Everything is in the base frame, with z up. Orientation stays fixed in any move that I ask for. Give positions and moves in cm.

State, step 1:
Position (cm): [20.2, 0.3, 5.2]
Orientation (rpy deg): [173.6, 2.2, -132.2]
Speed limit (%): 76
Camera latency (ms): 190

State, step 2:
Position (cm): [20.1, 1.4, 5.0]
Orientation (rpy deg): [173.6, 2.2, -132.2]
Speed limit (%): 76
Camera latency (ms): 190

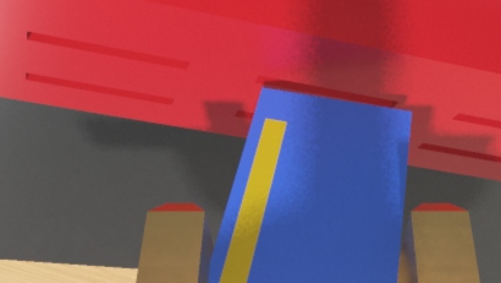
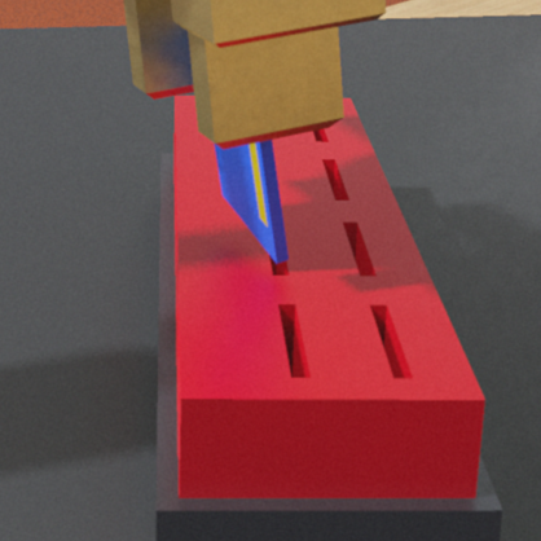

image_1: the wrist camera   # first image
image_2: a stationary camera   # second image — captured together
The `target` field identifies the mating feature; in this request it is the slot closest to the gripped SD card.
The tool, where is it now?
[20.1, 1.4, 5.0]
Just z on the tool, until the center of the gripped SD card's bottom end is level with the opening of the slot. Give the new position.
[20.1, 1.4, 4.7]
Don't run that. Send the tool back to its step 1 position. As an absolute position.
[20.2, 0.3, 5.2]
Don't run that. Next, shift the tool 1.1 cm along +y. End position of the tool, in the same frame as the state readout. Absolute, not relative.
[20.1, 2.5, 5.0]
